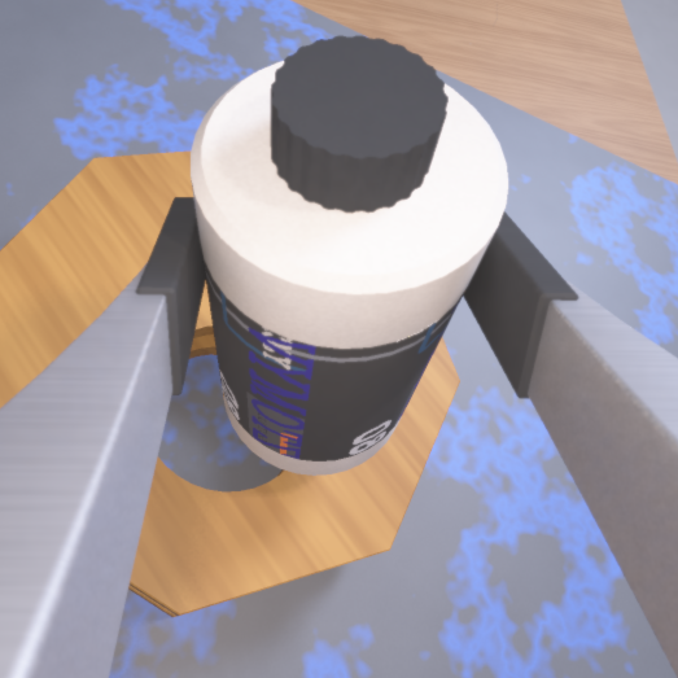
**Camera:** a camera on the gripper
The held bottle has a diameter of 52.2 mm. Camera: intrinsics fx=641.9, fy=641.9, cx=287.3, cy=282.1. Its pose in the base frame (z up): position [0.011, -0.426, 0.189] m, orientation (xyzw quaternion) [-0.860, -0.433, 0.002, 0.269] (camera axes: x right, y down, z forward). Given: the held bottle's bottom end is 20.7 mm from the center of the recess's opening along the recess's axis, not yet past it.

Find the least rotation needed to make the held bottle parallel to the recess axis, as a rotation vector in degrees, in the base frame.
[-7, 10, 0]

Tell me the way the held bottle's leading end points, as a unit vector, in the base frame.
[0.18, 0.11, -0.98]

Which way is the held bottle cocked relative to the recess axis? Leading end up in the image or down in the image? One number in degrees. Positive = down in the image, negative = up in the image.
4

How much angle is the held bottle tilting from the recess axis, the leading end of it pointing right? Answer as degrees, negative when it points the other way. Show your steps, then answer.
Leading end at (312, 387)
50 mm back along its center line: (326, 300)
If it were straight, that would be at (371, 315)
The difference has a component of 42.7 px left
At about 4.25 px/mm, that's 42.7 / 4.25 = 10.0 mm
Its back end leans asin(10.0 / 50) = 12° that way, so its leading end points right
Answer: 12

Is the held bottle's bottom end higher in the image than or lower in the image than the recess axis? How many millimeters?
0.2 mm lower

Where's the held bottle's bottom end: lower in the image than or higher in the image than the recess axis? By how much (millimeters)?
0.2 mm lower

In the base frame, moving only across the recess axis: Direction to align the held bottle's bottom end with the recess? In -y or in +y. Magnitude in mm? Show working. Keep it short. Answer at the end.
Move right ≈ -21.6 mm, along [0.64, 0.77, 0.00]
Move down in the image ≈ -0.2 mm, along [0.77, -0.64, 0.00]
y: -21.6 × 0.77 + -0.2 × -0.64 = -16.5 mm
Answer: 16.5 mm -y

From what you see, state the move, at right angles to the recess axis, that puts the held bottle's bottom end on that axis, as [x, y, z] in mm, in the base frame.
[-14.0, -16.4, 0.0]

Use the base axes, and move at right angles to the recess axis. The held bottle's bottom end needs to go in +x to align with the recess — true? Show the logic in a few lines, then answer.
Move right ≈ -21.6 mm, along [0.64, 0.77, 0.00]
Move down in the image ≈ -0.2 mm, along [0.77, -0.64, 0.00]
x: -21.6 × 0.64 + -0.2 × 0.77 = -14.0 mm
Answer: no
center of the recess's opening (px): (228, 403)
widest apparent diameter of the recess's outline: 171 px
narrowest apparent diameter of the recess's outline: 165 px
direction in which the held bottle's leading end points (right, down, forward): [-0.03, 0.53, 0.85]
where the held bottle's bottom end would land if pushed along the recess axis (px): (295, 408)
